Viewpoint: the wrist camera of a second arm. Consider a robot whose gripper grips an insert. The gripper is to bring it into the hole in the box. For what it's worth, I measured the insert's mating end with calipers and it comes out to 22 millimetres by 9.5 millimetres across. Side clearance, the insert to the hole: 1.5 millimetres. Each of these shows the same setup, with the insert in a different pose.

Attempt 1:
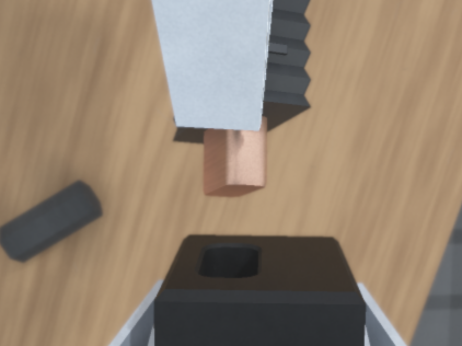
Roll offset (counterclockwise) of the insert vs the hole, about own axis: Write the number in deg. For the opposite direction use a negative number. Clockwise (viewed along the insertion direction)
21
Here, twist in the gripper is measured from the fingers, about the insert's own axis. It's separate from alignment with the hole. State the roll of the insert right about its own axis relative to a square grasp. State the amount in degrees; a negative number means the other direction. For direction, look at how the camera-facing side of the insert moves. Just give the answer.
28
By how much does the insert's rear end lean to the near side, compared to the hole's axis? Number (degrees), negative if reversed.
-19
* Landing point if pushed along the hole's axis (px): (232, 251)
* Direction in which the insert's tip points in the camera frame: [-0.01, 0.99, -0.14]

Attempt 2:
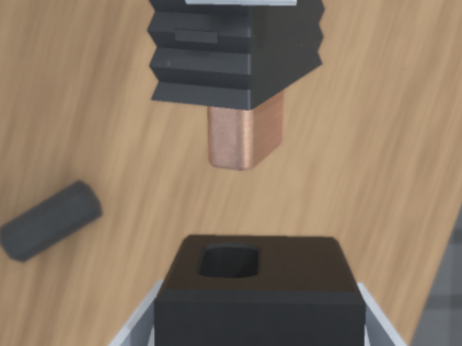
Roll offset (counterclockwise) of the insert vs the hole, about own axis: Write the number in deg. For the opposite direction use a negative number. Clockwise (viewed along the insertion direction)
-20
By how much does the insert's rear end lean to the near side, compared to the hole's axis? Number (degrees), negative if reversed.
11
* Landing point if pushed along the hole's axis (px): (246, 267)
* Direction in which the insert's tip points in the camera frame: [-0.01, 0.93, 0.37]

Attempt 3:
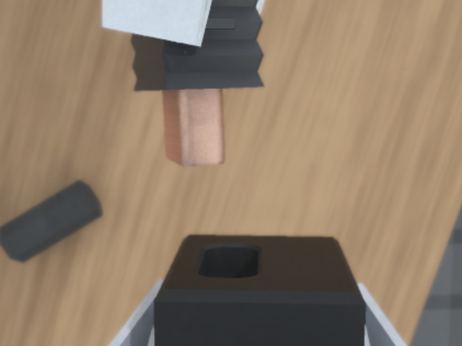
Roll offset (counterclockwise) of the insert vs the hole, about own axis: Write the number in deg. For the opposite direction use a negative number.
18
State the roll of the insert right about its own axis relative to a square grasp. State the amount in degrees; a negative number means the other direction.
27
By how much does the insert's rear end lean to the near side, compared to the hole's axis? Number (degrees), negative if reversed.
-2
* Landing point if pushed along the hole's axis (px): (194, 258)
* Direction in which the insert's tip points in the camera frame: [0.03, 0.99, 0.15]

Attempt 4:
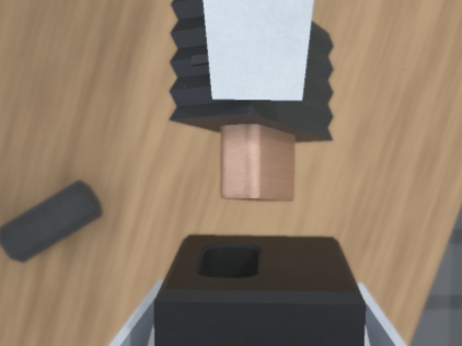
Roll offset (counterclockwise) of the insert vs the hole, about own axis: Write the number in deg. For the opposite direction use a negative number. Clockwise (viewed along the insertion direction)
-27
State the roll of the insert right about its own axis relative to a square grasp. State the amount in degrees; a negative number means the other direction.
-27
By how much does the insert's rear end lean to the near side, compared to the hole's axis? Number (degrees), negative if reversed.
-13
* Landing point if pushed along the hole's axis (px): (257, 256)
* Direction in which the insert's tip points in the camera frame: [-0.01, 1.00, -0.05]

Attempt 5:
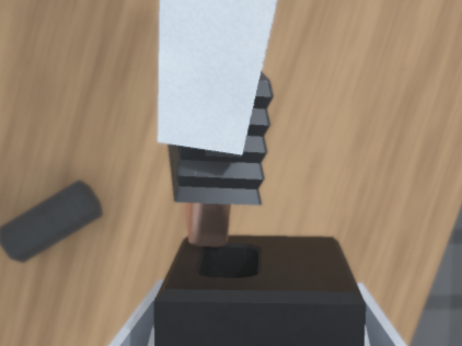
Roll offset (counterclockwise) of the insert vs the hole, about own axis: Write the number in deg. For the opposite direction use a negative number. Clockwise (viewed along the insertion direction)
10
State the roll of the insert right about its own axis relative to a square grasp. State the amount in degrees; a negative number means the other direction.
11
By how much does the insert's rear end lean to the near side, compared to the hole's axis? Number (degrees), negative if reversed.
9
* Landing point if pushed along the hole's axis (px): (204, 236)
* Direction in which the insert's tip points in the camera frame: [-0.10, 0.94, 0.33]

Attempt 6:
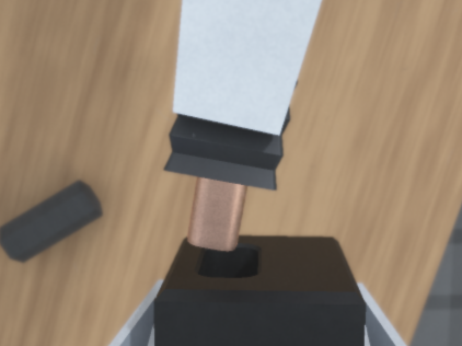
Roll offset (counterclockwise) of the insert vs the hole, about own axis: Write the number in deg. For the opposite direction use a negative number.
0
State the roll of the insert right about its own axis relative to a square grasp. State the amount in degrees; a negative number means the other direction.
0
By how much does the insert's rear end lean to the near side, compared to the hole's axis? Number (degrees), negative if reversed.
2
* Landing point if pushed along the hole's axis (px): (214, 277)
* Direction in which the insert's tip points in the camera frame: [-0.18, 0.96, 0.20]

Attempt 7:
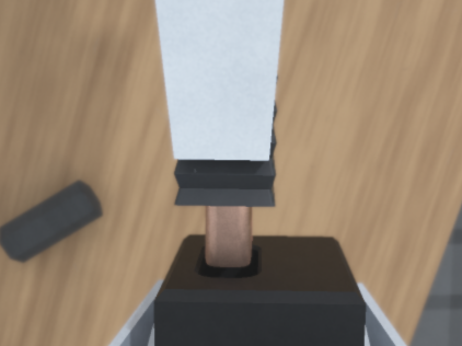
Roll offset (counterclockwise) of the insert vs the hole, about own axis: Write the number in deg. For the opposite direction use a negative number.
0
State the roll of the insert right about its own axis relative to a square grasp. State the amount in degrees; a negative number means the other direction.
0
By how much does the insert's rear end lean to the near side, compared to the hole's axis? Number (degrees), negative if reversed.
0
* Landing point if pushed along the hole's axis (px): (229, 258)
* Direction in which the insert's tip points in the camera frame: [-0.01, 0.98, 0.18]

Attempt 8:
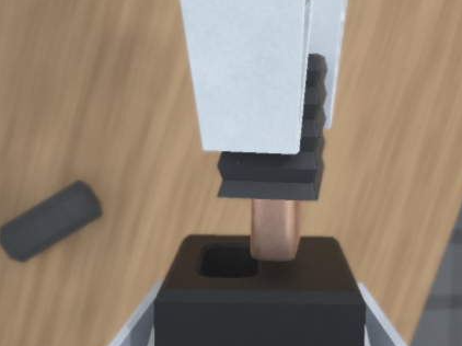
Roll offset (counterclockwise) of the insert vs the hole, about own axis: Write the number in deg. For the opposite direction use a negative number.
-7
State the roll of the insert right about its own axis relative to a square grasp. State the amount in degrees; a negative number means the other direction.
6
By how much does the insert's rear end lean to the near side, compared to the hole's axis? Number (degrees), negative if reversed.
0
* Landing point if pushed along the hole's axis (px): (276, 259)
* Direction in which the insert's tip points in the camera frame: [-0.01, 0.98, 0.19]
